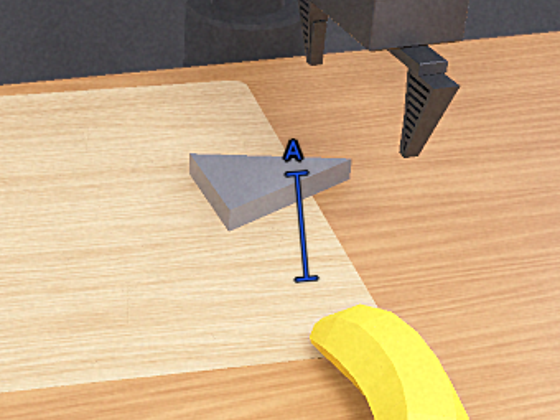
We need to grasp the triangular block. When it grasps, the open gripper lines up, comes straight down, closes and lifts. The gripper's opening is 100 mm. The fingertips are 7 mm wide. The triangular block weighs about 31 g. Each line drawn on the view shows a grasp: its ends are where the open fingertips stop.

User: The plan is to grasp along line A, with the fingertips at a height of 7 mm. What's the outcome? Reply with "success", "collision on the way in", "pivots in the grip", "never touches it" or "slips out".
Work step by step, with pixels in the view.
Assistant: Open fingertips: (306, 279) and (296, 173)
Way in: a finger hits the triangular block at (292, 163).
Answer: collision on the way in
